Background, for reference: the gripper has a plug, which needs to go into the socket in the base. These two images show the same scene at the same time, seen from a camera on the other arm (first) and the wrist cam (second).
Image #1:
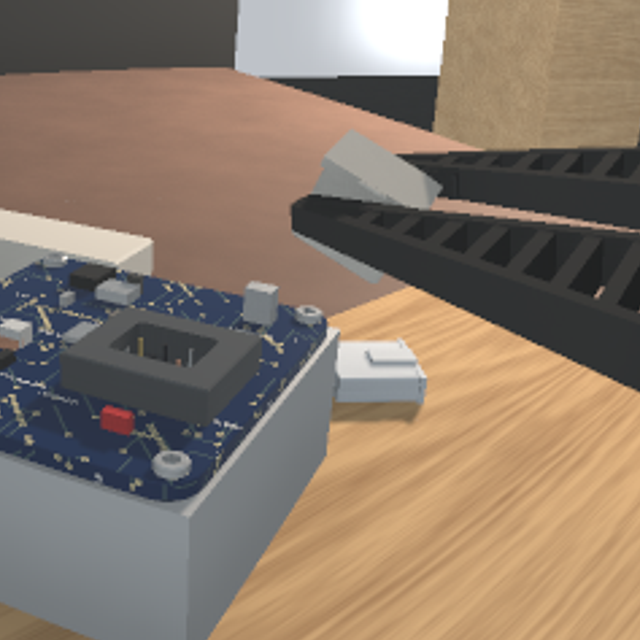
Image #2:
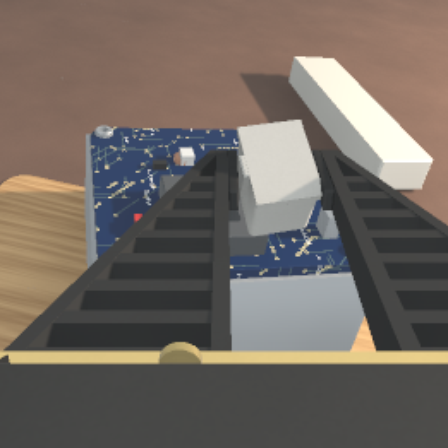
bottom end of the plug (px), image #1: (344, 243)
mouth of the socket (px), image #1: (164, 343)
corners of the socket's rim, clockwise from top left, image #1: (105, 347), (139, 321), (221, 340), (190, 368)
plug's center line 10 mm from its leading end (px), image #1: (367, 203)
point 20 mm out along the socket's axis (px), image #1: (166, 253)
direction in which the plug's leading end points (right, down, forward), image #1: [-0.40, 0.72, 0.57]
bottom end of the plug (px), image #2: (269, 198)
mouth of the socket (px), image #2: (212, 203)
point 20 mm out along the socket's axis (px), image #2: (220, 150)
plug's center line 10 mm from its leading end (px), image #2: (275, 177)
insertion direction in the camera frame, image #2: [-0.14, 0.83, 0.54]
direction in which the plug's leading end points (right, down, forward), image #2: [-0.05, 0.53, 0.85]
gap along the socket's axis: 28.0 mm
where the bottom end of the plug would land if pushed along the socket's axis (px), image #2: (250, 280)
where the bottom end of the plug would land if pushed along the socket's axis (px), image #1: (330, 374)
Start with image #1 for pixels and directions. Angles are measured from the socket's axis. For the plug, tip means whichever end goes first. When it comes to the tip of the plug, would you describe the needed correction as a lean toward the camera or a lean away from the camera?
Toward
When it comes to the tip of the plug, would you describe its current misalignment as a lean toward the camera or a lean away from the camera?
Away
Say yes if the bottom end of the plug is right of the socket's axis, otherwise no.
yes
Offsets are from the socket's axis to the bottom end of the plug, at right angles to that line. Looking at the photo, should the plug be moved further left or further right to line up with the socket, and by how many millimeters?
Further left, 34.5 mm
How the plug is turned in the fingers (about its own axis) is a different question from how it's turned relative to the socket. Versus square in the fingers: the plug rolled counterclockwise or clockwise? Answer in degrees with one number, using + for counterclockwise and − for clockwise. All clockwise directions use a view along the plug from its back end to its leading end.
11
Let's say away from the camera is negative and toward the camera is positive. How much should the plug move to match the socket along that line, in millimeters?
-9.1 mm
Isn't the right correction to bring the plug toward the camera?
No
